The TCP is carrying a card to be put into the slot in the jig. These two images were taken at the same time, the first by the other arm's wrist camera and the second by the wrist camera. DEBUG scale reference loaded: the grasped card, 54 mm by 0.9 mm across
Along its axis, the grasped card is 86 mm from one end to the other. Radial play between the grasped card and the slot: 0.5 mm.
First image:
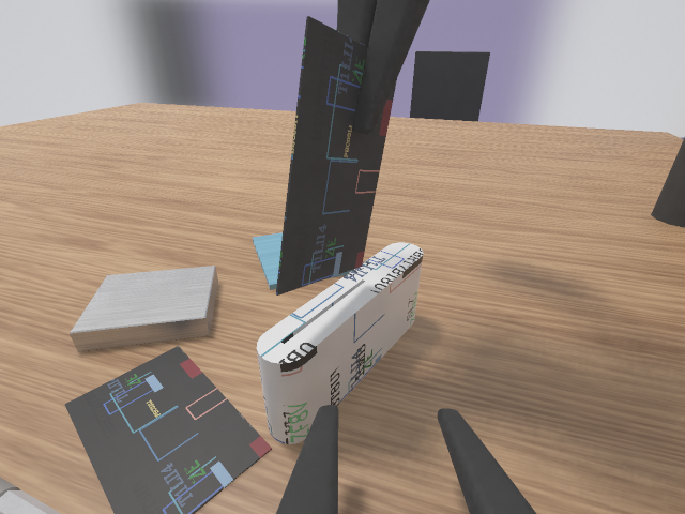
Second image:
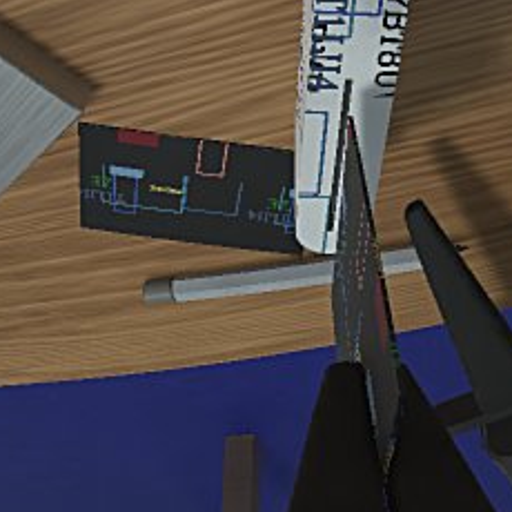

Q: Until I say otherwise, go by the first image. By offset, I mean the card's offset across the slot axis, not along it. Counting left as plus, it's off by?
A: 1 mm

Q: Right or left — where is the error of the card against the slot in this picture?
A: Left

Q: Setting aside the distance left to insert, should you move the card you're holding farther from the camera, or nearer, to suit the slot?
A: Farther

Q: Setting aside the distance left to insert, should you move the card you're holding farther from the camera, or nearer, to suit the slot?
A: Farther

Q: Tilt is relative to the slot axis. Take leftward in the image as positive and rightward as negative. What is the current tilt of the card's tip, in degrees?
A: 9°

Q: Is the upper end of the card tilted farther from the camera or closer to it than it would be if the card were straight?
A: farther
